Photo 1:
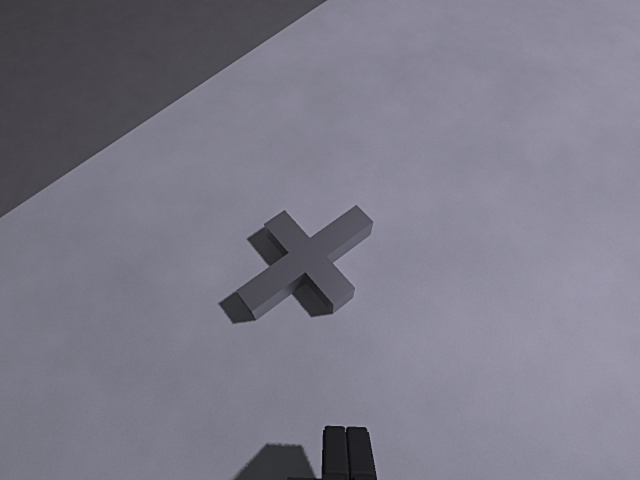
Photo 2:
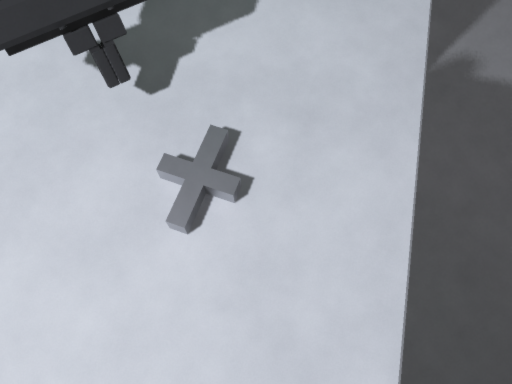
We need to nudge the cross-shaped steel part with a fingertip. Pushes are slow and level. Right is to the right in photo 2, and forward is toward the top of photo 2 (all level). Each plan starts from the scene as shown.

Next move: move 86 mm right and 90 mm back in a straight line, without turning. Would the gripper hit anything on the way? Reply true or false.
false

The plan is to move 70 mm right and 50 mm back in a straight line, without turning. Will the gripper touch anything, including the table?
No.

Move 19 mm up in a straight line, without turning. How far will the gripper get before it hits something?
All the way
